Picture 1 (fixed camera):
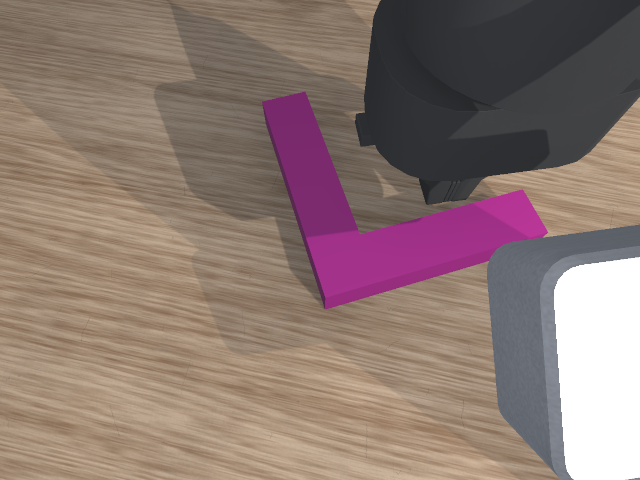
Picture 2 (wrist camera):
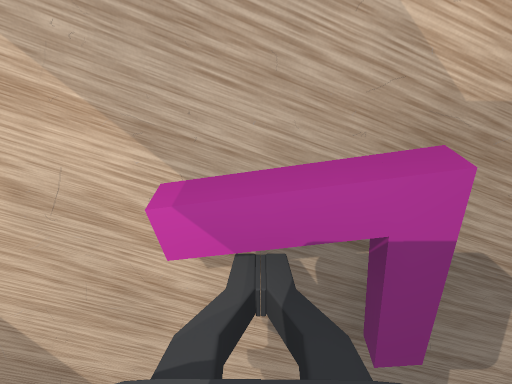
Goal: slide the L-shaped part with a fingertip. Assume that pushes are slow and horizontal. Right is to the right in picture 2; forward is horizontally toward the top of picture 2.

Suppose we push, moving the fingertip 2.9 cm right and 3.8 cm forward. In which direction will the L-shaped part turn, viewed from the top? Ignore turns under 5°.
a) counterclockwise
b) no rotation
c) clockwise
c
